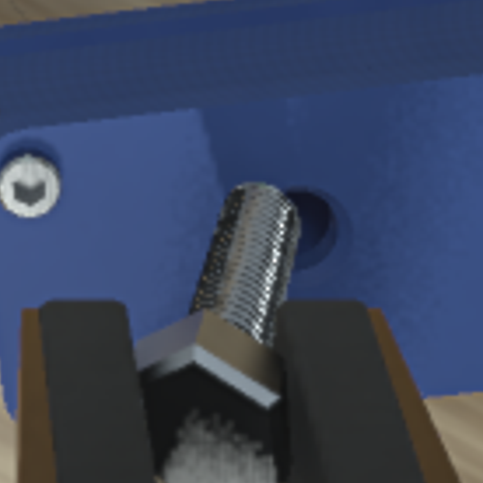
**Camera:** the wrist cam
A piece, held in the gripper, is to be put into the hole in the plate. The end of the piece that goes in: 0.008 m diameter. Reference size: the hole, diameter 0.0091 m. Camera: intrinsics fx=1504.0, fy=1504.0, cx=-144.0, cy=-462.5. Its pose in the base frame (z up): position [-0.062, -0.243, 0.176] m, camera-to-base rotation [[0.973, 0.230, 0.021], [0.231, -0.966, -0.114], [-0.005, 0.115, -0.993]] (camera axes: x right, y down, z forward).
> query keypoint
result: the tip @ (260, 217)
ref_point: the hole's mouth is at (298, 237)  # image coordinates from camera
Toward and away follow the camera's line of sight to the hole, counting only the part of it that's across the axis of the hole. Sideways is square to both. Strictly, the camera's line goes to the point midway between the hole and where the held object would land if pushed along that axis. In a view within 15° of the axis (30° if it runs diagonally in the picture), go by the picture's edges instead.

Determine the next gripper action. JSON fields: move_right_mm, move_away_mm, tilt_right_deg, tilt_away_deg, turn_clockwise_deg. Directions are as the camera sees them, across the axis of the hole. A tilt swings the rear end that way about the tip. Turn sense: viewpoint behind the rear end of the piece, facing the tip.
{"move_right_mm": 2.6, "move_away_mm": 6.2, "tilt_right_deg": 19, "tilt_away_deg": 12, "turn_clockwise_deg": 0}
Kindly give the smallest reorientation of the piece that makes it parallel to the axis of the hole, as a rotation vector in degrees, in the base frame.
[-3, 22, 0]
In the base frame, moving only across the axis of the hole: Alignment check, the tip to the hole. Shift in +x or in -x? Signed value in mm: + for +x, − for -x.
+6.0
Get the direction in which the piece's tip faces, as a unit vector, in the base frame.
[0.37, 0.05, -0.93]
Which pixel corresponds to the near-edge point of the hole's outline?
(280, 200)
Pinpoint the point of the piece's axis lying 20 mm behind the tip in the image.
(232, 325)
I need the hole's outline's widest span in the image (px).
87
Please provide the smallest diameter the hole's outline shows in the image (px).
80
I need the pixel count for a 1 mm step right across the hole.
9.5
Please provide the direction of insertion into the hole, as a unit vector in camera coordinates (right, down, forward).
[0.01, -0.12, 0.99]
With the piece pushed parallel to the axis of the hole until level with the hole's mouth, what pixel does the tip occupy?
(251, 197)
